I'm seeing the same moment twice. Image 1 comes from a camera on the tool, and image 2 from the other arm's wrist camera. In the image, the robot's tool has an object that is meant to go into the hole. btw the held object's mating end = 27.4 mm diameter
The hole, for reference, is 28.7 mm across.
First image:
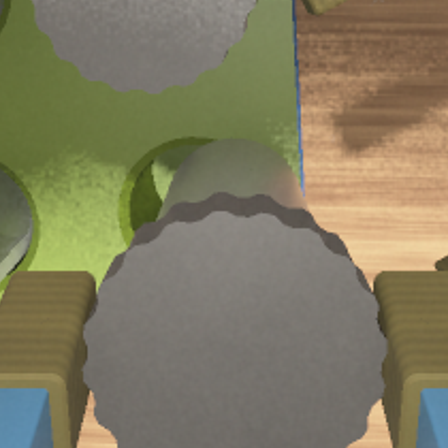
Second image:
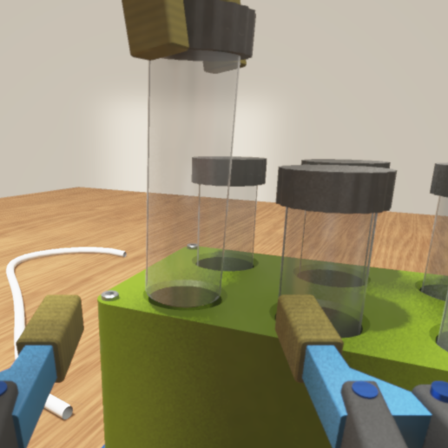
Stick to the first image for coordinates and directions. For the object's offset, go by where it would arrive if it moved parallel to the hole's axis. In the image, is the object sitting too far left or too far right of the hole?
Right

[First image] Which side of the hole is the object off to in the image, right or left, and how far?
Right, 7.1 mm

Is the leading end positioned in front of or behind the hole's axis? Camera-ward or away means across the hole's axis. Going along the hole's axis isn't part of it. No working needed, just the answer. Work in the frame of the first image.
In front

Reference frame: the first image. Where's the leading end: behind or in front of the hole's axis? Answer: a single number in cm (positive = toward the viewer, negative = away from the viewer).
0.53

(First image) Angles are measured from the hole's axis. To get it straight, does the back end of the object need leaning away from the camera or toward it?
Away from the camera

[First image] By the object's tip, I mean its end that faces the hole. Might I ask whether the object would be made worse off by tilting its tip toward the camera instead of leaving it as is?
No
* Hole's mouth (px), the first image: (196, 214)
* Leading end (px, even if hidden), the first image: (234, 204)
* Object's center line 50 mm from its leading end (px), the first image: (234, 269)
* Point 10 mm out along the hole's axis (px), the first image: (191, 227)
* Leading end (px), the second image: (183, 292)
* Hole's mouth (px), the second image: (185, 293)
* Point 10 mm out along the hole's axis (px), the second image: (185, 269)
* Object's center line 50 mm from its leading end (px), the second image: (189, 151)
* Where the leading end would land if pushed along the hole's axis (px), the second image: (182, 302)
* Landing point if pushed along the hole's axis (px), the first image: (235, 199)

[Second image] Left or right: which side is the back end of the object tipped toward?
Right

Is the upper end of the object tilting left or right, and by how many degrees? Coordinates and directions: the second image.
Right, 2 degrees
